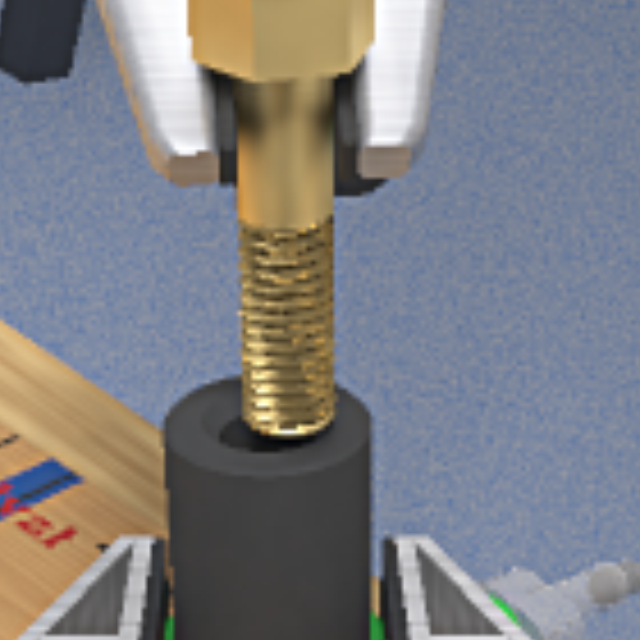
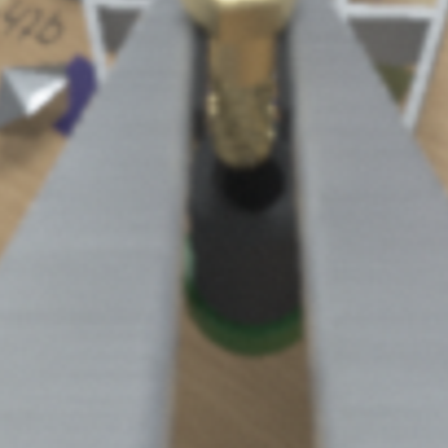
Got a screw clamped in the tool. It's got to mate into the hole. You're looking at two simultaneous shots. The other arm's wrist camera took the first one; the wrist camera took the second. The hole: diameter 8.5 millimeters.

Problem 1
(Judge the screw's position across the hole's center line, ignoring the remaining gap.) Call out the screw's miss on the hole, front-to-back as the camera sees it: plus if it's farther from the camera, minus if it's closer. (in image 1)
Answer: -3.7 mm
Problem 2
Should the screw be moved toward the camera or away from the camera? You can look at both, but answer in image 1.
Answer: away from the camera
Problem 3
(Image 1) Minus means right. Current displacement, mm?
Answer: -1.8 mm
